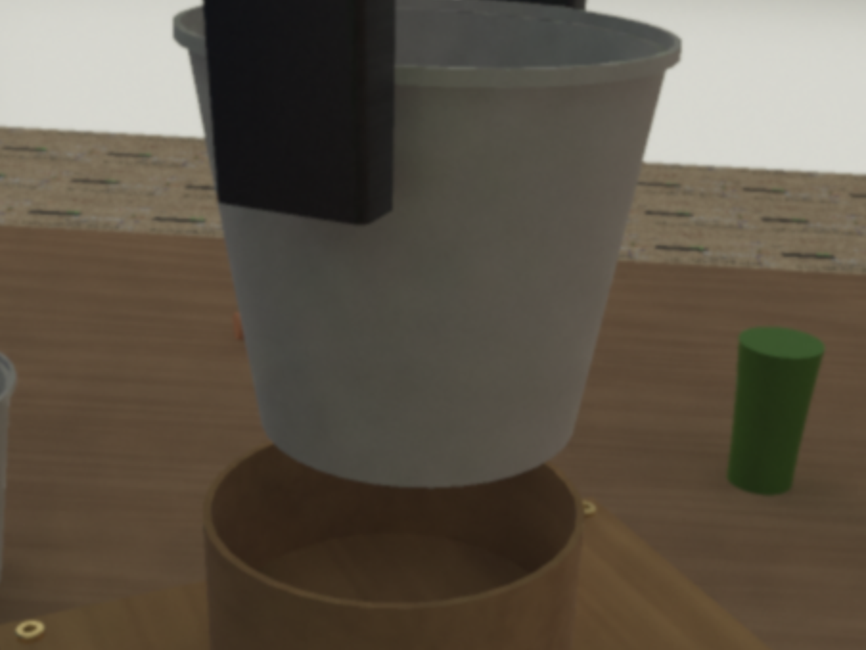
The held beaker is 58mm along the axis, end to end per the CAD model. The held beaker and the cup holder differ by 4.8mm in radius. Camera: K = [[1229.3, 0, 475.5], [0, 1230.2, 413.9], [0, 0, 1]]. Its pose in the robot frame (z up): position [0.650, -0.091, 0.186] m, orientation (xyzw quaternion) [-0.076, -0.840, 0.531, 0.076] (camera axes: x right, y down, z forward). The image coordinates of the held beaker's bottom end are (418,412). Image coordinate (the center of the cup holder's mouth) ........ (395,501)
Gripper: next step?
It's lined up and straight, so slide it straight in.
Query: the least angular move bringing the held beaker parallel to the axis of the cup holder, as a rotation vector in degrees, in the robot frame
[0, 0, 0]
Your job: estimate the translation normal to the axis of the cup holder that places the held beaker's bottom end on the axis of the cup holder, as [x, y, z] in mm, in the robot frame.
[3.3, 0.3, 0.0]
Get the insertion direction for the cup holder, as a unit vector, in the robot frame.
[0.00, 0.00, -1.00]
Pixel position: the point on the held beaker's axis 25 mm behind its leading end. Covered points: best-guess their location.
(423,258)
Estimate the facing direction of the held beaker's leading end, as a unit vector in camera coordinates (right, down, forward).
[-0.05, 0.90, 0.42]
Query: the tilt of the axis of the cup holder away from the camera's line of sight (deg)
60.8
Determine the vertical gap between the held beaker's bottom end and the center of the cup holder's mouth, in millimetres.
15.2
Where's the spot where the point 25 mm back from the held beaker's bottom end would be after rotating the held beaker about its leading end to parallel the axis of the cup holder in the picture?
(422,258)
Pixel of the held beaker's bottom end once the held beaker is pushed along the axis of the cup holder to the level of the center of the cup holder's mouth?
(415,498)
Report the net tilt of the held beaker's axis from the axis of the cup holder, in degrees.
0.1
